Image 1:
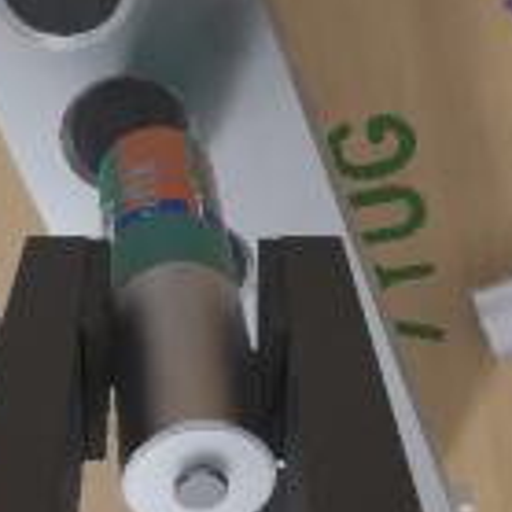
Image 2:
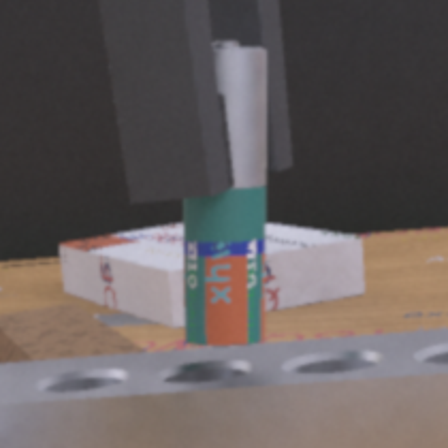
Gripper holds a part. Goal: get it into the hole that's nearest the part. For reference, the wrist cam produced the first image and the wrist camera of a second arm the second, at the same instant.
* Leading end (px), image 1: [155, 174]
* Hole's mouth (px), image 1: [129, 136]
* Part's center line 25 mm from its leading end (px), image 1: [174, 303]
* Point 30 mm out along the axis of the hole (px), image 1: [126, 273]
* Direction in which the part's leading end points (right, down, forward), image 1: [-0.10, -0.47, 0.88]
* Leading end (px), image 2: [224, 341]
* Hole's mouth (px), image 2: [204, 371]
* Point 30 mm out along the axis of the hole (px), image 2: [189, 202]
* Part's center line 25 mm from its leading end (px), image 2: [224, 199]
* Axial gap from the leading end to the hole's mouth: 4.7 mm
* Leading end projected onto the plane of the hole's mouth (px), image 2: [226, 367]
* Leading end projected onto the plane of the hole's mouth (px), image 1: [155, 155]
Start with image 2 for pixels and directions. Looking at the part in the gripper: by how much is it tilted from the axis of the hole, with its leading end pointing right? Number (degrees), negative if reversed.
-5
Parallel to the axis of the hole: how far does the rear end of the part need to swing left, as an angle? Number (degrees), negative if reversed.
+5
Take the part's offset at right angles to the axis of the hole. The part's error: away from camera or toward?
Away from the camera.
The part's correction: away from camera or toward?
Toward the camera.
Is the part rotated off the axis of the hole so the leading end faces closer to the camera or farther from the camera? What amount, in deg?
2° closer
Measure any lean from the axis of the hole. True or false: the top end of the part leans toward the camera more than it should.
False
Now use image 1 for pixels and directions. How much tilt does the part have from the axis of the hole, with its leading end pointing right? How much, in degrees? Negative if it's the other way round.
-4
